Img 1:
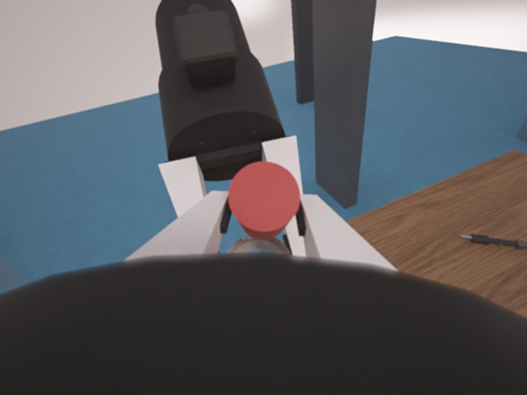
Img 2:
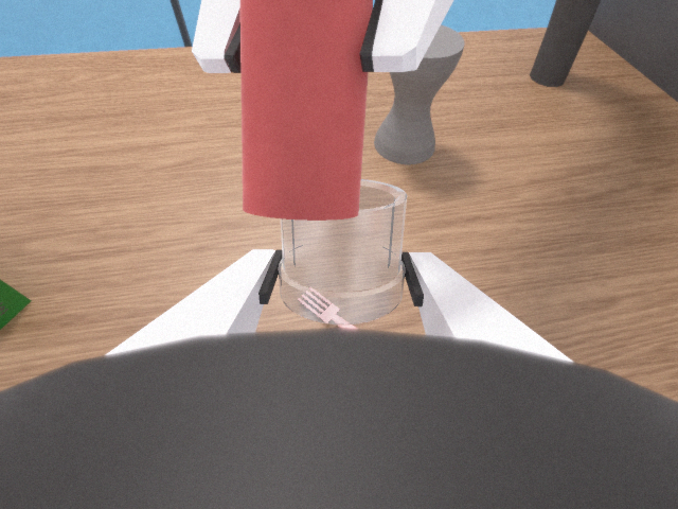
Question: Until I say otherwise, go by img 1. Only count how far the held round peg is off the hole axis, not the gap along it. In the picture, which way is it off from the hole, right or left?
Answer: right
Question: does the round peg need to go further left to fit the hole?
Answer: yes
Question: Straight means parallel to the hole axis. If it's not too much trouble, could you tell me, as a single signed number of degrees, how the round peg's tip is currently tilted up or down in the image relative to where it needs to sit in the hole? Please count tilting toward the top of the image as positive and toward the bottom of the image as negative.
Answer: +10.6°
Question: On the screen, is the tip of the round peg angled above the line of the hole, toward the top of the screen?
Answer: Yes
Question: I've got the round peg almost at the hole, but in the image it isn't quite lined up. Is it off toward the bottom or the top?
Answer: top
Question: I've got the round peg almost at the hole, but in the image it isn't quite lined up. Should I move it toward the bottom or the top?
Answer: bottom
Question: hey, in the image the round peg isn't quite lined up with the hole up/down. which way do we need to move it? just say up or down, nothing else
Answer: down
